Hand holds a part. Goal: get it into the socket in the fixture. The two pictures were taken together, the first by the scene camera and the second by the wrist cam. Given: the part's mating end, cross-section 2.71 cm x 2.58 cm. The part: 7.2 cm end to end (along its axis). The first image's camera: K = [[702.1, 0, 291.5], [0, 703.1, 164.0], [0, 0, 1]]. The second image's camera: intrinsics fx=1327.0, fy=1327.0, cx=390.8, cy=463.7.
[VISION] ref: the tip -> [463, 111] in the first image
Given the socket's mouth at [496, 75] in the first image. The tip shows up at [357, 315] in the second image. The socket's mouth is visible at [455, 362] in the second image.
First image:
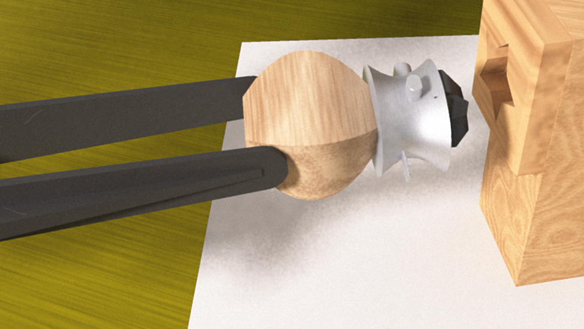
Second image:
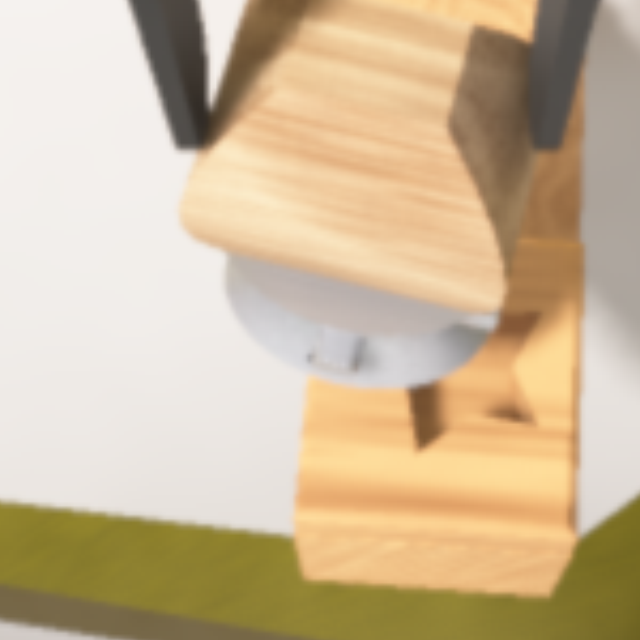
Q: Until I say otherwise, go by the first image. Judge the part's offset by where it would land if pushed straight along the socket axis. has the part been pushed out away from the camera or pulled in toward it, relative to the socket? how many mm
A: pulled in toward the camera, 13 mm
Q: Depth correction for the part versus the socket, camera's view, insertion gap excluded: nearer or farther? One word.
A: farther
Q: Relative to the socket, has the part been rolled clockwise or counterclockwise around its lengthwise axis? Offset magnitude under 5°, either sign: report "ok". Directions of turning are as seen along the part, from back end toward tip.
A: clockwise
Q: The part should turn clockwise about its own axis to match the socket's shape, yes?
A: no
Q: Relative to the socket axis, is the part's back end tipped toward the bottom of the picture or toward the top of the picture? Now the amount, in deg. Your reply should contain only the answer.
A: 3.2° up
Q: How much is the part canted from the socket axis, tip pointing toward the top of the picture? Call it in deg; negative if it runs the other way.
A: -3.2
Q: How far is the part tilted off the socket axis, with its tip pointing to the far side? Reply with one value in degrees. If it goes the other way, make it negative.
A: -1.0
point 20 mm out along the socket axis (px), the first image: [439, 83]
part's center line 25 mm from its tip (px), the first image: [387, 118]
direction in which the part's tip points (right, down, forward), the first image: [1.00, -0.09, 0.03]
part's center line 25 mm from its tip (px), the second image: [362, 246]
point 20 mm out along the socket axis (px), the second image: [463, 312]
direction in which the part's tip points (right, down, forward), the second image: [-0.06, 0.28, 0.96]
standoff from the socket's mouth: 17 mm
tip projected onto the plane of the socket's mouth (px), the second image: [358, 357]
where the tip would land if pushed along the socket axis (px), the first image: [513, 104]
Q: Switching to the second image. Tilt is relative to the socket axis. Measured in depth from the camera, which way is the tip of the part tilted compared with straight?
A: Away from the camera
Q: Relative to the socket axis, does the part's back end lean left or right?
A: right
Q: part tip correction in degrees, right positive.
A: 2.8
